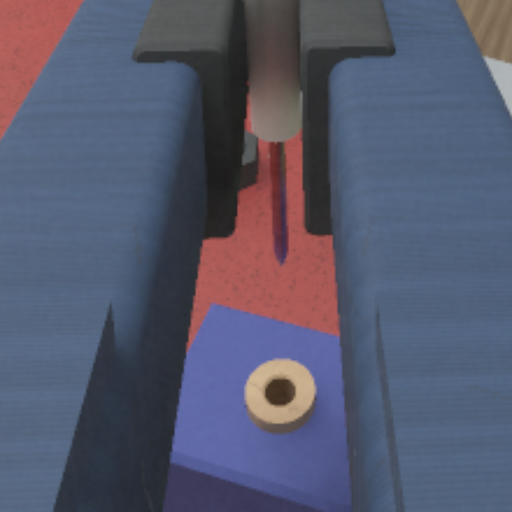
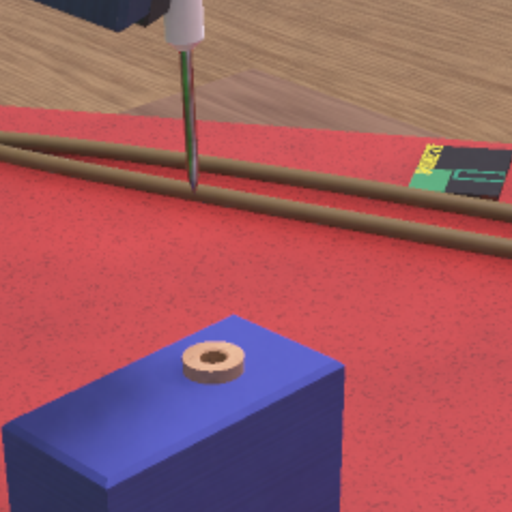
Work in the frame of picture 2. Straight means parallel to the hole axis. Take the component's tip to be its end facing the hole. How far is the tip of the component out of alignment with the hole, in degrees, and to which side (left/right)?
2.1 degrees, right
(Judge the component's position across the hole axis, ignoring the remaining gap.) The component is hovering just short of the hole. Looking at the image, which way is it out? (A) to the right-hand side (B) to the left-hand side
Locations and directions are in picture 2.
B
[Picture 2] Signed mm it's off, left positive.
3 mm
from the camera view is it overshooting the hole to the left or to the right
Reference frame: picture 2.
to the left
